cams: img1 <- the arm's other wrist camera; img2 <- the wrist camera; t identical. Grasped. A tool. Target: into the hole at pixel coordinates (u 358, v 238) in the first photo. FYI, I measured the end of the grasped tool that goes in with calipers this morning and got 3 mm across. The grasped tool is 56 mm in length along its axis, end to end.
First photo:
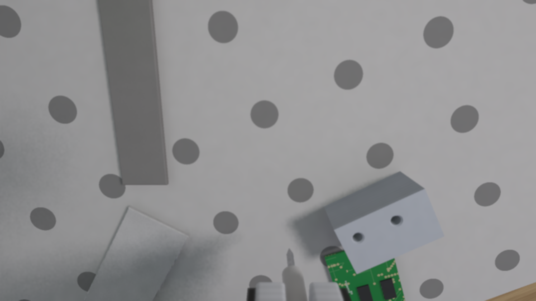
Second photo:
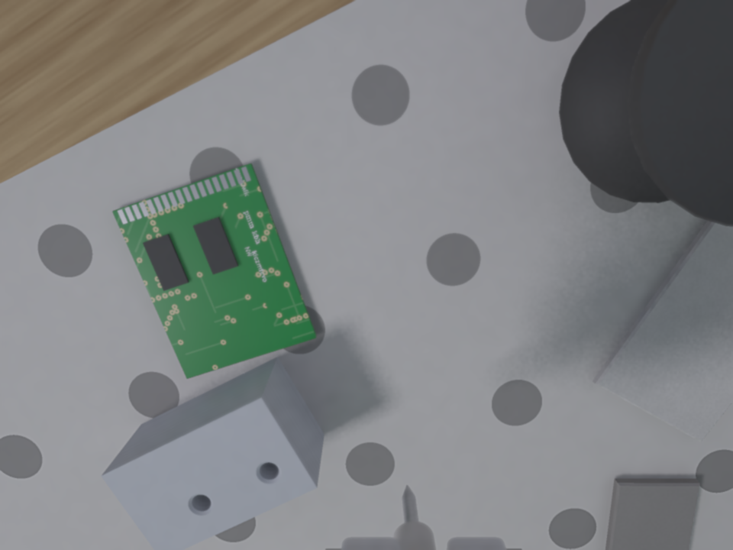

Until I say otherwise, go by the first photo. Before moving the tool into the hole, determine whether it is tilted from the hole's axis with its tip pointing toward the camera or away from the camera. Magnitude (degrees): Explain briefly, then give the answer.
If it were straight, the tool would be seen about 34° from end-on
It's seen about 34° from end-on
Its tail end leans 34 - 34 = 0°
=> 0°

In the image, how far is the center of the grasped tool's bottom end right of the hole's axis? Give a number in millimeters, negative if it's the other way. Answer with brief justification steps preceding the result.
Tip at (289, 248), hole at (358, 238)
Gap along the axis ≈ 7.0 mm
Pushed straight in, it lands at (288, 240)
Its miss has a component of 66.9 px left
Scale that way ≈ 2.11 px/mm
Offset = 66.9 / 2.11 = 31.7 mm
=> -31.7
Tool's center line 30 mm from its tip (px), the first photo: (295, 298)
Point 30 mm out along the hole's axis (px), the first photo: (382, 281)
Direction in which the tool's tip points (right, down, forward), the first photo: [0.00, -0.25, 0.97]
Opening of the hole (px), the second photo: (268, 472)
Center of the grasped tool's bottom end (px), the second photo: (407, 485)
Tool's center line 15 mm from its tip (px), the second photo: (412, 530)
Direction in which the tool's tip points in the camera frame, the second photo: [0.00, -0.25, 0.97]
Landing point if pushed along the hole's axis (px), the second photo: (405, 468)
